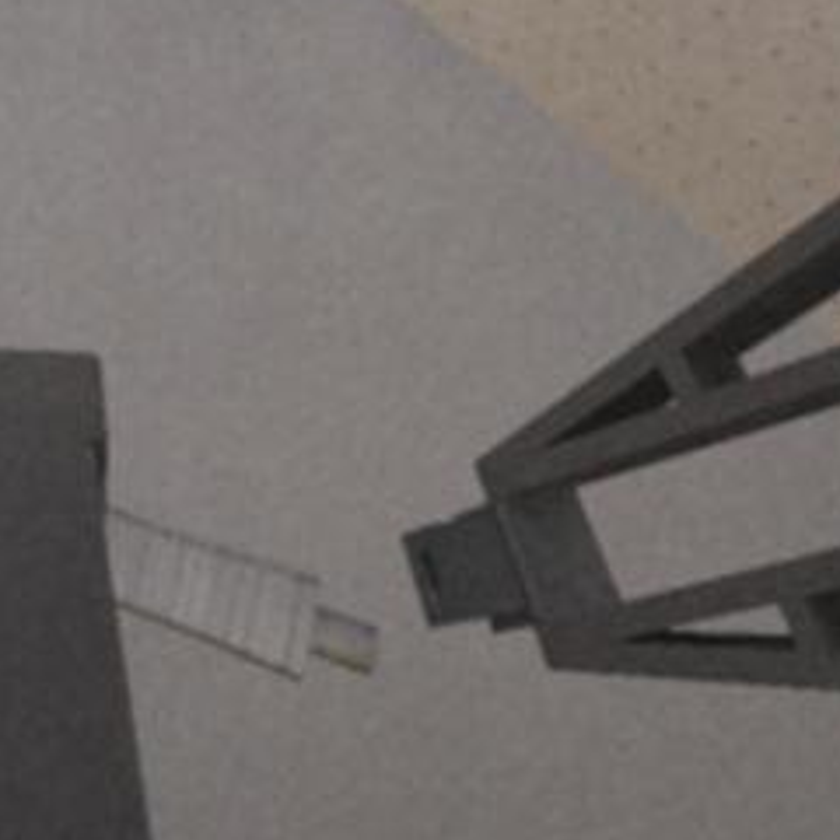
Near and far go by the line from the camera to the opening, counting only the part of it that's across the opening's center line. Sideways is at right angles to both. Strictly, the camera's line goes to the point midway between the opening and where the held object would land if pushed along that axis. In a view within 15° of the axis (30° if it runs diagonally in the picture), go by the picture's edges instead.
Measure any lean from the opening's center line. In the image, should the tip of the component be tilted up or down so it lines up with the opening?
up
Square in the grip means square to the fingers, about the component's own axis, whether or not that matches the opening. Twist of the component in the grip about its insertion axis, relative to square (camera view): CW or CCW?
CCW
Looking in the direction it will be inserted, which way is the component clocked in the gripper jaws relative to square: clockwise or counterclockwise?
Counterclockwise
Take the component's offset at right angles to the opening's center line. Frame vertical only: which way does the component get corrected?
Toward the top
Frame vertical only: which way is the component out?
Toward the bottom
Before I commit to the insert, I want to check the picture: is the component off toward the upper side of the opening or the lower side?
It's off toward the lower side in the picture.
